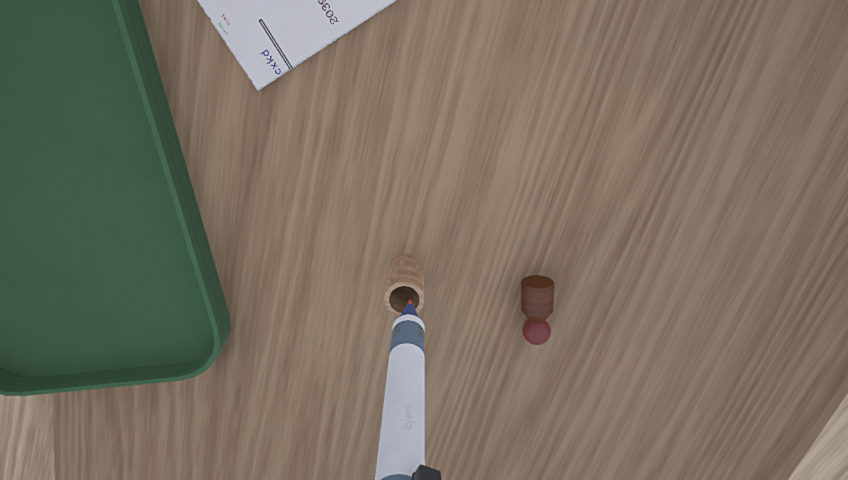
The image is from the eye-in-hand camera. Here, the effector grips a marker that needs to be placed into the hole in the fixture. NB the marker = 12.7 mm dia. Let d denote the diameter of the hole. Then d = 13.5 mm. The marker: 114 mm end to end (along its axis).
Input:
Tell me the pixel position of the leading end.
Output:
[410, 301]

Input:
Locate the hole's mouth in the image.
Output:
[404, 299]

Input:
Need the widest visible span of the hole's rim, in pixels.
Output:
31 px

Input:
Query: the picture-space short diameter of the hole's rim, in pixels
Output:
27 px

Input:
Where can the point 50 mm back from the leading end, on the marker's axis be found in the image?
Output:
[405, 375]

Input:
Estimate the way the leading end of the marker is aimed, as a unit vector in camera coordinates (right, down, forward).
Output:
[0.00, -0.37, 0.93]

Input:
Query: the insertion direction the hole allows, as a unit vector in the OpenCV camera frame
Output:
[-0.01, -0.35, 0.94]

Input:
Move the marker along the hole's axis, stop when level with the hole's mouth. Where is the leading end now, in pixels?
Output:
[410, 300]

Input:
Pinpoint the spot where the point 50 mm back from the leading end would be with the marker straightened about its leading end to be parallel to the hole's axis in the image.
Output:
[407, 371]

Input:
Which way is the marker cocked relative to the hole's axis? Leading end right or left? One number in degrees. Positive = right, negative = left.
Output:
0

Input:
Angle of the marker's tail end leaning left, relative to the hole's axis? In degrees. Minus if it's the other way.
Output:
0

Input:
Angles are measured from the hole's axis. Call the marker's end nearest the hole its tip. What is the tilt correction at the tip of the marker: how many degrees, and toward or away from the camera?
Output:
2° away from the camera
